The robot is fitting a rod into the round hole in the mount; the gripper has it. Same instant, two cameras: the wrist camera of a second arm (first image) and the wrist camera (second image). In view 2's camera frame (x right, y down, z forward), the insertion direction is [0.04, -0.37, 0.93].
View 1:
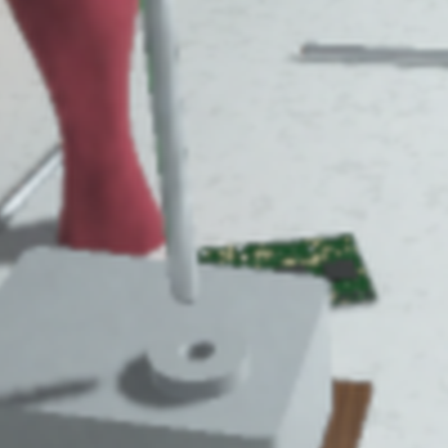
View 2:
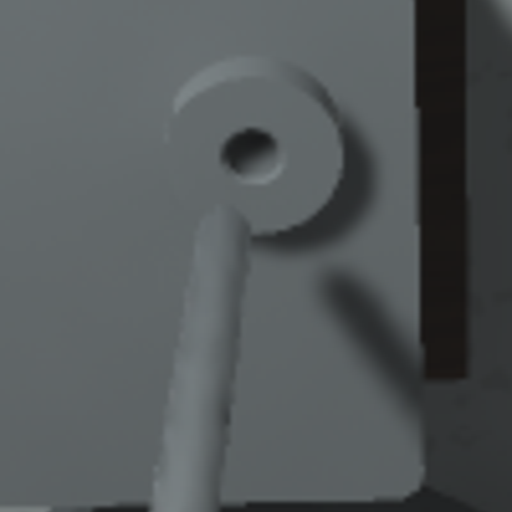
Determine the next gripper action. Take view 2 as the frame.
Tilt the rod's back end 3° right, pivoting on its tip. Move the rod 2.5 mm right and 2.5 mm closer to the camera. Then slide it straight in.
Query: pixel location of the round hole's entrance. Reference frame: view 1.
(198,350)
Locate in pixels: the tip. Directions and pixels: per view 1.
(186,302)
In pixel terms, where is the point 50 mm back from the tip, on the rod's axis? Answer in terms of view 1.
(160,44)
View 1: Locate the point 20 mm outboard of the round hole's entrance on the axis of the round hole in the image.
(188,264)
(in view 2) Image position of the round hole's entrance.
(253,157)
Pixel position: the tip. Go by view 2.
(226,220)
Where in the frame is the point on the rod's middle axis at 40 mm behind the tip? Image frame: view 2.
(190,472)
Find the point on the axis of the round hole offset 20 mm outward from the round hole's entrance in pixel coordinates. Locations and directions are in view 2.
(249,257)
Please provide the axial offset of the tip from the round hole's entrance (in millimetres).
9.2 mm
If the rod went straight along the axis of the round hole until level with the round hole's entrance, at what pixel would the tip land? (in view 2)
(229,175)
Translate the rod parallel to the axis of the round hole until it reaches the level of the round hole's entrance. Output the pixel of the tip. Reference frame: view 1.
(191,341)
